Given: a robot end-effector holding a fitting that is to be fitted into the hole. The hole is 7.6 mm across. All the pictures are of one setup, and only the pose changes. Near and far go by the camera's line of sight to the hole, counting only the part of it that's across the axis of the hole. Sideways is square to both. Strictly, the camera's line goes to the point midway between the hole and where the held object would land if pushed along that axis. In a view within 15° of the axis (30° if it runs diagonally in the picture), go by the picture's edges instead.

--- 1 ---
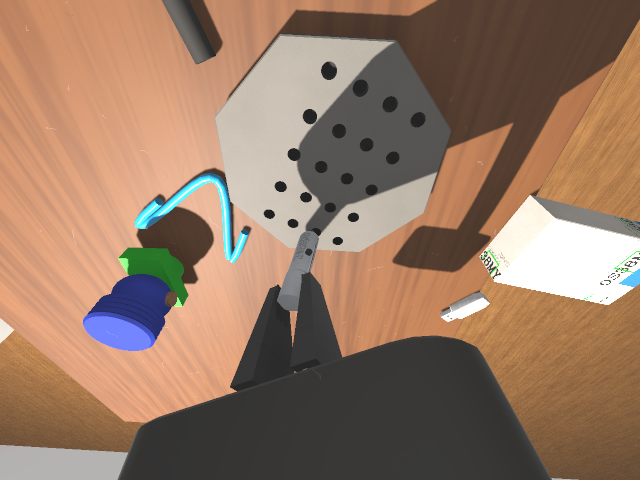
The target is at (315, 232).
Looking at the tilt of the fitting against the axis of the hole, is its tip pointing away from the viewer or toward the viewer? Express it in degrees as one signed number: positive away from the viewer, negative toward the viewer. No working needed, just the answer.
-1
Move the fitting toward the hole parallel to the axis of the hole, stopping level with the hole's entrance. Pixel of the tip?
(310, 232)

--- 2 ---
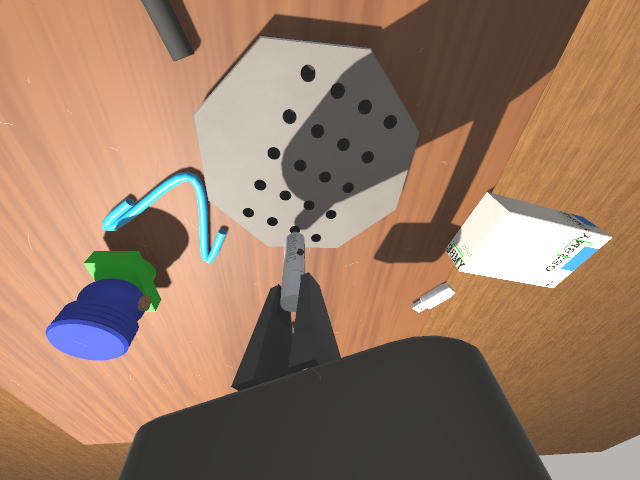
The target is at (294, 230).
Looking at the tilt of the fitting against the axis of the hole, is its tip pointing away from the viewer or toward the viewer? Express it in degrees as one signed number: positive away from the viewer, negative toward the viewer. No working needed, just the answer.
0
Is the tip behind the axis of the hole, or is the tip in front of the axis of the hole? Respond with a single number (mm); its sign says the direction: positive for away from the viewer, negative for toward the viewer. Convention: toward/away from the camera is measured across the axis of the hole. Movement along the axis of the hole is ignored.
0.0
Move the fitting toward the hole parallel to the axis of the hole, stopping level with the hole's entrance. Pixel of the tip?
(294, 230)

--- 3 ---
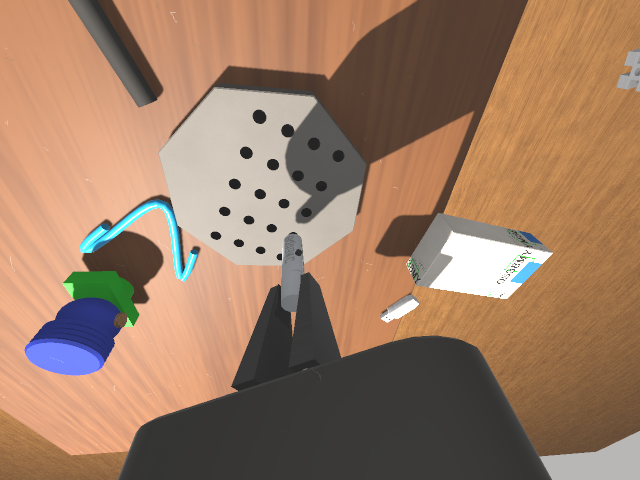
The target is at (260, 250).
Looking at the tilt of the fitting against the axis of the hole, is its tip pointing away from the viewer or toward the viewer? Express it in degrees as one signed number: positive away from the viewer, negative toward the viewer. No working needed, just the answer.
1
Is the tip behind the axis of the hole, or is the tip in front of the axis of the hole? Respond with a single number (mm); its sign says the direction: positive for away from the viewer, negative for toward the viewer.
-24.3
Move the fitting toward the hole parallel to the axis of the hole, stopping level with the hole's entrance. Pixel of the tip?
(291, 227)

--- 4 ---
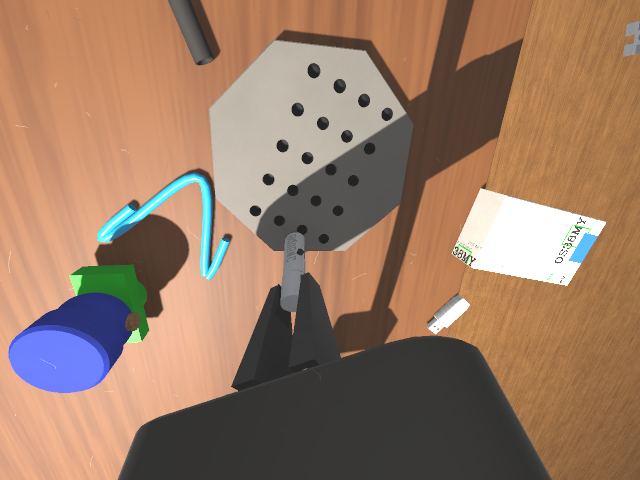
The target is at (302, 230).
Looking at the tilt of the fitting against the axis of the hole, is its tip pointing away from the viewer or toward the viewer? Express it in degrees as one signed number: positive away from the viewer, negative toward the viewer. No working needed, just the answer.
-16
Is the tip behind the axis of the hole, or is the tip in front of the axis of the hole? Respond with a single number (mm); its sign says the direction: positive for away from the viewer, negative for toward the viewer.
2.2
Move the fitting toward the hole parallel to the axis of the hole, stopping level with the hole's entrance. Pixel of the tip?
(294, 234)

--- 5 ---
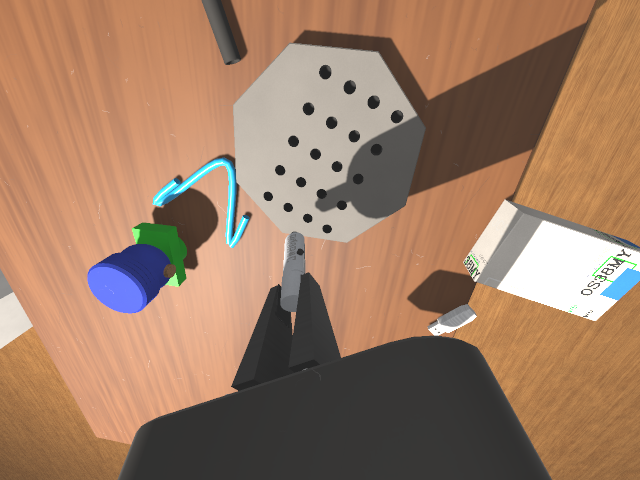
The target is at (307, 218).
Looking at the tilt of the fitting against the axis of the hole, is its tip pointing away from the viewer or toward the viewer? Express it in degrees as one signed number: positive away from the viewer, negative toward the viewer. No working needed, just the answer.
-5
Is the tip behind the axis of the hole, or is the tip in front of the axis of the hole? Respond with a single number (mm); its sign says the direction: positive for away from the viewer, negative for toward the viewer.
4.3
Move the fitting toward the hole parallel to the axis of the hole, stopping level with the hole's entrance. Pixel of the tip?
(301, 220)

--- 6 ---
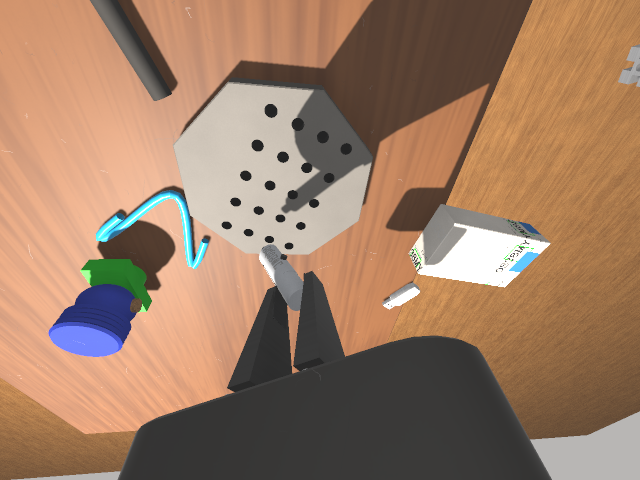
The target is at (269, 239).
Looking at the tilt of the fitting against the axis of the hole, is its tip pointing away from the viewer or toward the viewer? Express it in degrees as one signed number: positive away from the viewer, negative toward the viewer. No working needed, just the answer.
16
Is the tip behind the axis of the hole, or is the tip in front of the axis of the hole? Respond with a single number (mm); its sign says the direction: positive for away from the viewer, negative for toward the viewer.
-12.5
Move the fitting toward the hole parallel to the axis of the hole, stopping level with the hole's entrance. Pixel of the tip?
(268, 227)
